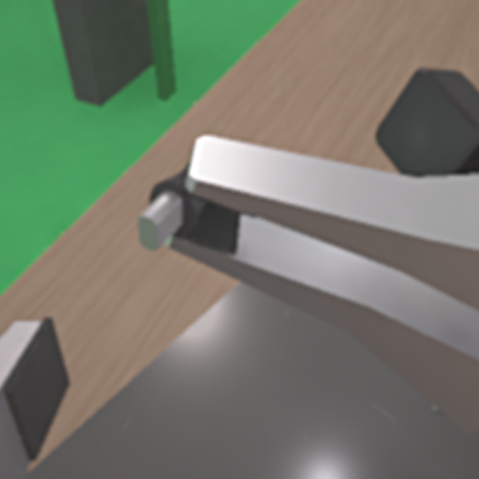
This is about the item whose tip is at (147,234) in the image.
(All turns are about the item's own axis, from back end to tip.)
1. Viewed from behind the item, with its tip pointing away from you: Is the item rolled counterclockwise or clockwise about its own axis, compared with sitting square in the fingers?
clockwise
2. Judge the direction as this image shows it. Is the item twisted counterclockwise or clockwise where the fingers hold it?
counterclockwise
